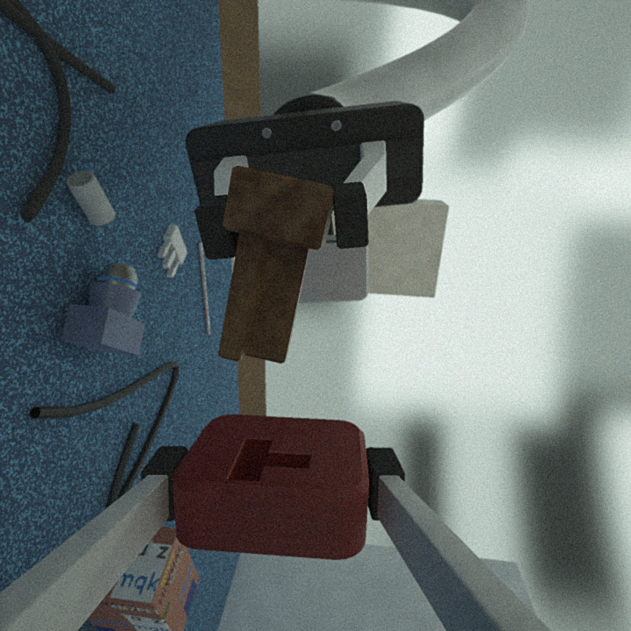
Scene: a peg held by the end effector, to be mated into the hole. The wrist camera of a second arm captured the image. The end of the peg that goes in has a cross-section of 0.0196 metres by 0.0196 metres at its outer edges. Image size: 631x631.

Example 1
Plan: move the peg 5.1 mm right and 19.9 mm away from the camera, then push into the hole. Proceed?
Not yet. That move goes the wrong way. Tilt the peg's rear end 11.1° left, pivoting on its leading end. Move the peg 5.1 mm right and 19.9 mm toward the camera. Then push it straight in.
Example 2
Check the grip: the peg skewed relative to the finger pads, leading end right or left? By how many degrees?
Left, 17.1°
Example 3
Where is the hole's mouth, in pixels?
(273, 458)
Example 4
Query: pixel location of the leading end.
(255, 356)
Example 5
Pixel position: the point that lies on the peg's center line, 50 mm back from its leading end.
(286, 200)
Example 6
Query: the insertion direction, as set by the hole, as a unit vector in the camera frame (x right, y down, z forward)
[-0.02, 0.98, 0.22]
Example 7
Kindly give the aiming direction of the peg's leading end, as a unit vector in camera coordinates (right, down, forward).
[-0.21, 0.96, 0.19]
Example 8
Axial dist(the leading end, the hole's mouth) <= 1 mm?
No
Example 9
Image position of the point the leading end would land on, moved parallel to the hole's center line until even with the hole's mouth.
(256, 425)
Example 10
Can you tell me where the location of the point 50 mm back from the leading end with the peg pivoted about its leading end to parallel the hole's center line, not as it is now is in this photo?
(253, 196)
